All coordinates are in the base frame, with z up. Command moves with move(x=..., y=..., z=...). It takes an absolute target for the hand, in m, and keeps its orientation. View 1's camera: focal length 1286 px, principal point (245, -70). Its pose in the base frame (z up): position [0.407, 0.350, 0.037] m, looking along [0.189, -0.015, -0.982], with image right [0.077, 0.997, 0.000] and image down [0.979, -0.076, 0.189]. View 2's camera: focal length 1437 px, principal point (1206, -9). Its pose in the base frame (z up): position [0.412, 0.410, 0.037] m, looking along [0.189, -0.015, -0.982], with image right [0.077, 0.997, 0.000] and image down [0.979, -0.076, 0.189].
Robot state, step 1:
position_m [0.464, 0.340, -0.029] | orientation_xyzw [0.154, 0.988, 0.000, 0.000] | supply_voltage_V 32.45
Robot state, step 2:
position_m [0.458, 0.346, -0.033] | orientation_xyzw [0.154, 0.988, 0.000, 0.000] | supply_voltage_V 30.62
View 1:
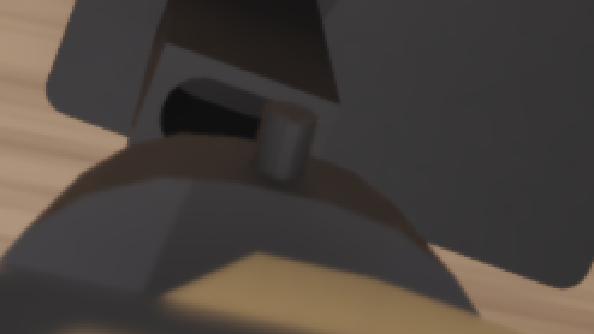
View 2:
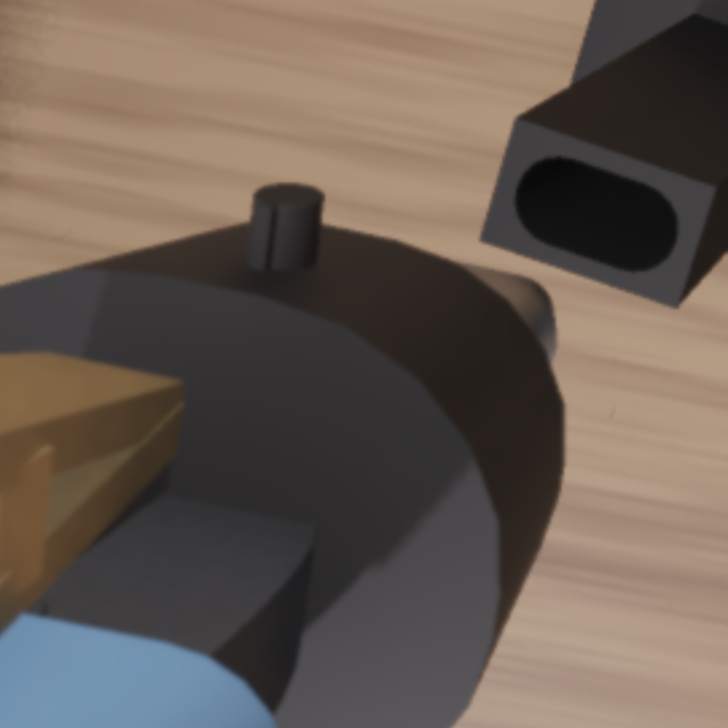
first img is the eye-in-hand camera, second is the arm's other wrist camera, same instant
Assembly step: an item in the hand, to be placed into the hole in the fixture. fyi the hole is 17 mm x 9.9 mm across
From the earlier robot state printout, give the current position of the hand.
[0.458, 0.346, -0.033]

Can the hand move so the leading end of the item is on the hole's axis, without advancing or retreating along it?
move(x=0.458, y=0.346, z=-0.033)
